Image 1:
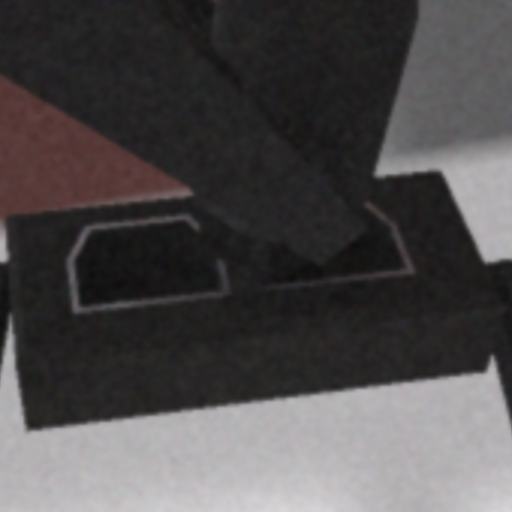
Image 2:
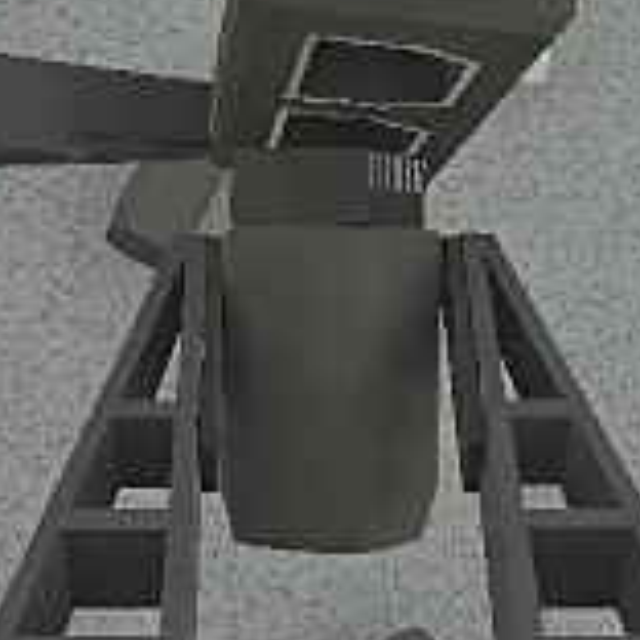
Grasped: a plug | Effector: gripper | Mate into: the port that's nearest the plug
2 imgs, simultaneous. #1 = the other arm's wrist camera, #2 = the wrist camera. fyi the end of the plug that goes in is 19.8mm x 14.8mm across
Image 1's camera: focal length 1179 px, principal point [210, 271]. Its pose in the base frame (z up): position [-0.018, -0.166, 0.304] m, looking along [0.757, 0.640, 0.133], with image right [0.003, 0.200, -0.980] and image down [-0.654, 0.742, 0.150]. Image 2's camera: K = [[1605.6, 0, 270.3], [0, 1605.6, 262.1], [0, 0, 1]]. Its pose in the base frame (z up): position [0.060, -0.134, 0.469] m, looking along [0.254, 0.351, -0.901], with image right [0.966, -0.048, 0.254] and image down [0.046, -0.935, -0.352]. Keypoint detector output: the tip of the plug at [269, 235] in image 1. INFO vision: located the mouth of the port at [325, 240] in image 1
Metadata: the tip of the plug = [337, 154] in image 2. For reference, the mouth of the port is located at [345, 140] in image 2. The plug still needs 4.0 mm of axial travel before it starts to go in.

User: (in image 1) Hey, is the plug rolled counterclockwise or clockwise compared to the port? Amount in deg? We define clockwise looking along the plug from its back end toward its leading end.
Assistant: 35.7° counterclockwise
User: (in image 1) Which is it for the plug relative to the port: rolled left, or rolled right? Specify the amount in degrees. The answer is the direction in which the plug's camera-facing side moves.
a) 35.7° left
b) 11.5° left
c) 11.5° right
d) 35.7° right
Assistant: d
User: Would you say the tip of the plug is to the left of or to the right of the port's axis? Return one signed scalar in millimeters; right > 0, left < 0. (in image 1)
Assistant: -8.1
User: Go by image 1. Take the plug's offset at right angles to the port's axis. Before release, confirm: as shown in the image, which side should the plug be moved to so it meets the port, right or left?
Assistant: Right
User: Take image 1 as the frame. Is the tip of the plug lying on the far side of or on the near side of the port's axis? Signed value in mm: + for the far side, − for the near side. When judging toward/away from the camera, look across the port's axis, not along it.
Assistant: -4.2
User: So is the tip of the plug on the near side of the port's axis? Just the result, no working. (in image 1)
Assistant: Yes
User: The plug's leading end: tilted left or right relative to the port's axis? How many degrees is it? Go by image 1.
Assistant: 6.6° left
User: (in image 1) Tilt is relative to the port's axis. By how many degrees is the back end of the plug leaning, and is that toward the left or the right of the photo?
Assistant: 6.6°, toward the right.
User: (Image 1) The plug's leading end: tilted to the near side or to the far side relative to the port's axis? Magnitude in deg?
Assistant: 6.5° to the near side
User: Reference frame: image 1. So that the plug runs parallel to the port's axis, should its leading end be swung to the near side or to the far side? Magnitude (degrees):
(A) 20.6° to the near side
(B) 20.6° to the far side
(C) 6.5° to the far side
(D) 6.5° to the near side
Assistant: C
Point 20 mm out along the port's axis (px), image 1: [338, 132]
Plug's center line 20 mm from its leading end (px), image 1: [295, 116]
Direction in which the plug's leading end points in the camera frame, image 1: [-0.14, 0.76, 0.63]
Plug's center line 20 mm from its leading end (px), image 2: [333, 337]
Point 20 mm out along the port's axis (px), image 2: [331, 311]
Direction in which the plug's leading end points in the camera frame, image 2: [0.02, -1.00, 0.02]
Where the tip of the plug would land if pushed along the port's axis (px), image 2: [340, 119]
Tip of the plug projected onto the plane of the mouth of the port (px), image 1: [267, 256]
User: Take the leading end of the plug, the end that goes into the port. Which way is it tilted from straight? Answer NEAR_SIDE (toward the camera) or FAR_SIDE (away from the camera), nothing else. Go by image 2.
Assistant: NEAR_SIDE
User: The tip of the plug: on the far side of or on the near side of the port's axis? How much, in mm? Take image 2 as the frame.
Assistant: 9.1 mm to the near side
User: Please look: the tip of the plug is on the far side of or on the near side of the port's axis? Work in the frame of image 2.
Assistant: Near side
